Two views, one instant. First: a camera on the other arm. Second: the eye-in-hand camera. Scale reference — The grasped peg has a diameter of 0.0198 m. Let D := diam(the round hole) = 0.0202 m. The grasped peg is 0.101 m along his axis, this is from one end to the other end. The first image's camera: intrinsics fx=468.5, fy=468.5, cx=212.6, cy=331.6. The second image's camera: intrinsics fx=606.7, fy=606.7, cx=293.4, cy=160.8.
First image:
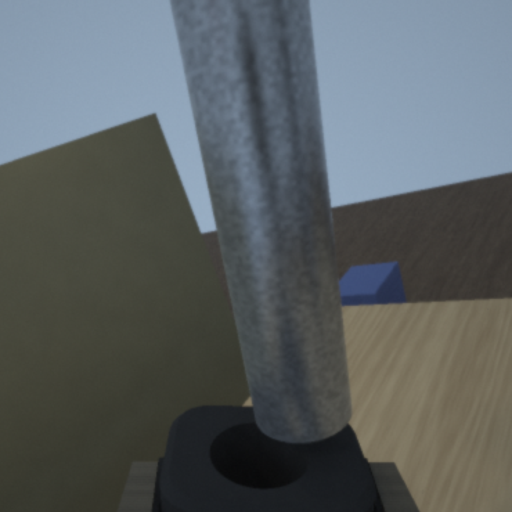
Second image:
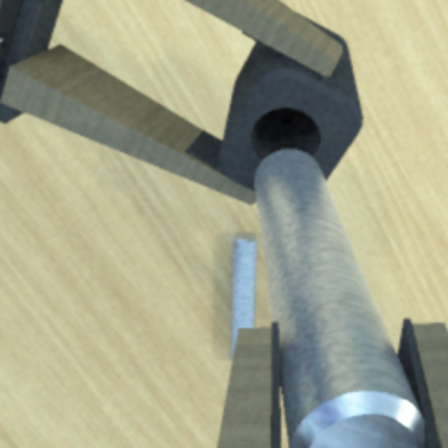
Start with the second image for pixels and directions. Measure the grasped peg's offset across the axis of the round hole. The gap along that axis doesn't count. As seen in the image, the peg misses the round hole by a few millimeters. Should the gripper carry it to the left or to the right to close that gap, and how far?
To the left, 0.8 mm

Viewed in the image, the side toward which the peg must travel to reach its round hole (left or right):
Left

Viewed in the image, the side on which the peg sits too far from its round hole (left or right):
Right

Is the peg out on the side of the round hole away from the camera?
Yes

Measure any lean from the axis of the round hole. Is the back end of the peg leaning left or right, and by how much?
Right, 6.2°

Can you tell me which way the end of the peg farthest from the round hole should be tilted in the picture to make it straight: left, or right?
Left

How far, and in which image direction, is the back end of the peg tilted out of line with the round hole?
6.2° to the right

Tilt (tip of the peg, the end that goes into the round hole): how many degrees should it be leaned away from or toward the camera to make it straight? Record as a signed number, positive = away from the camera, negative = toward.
-10.2°
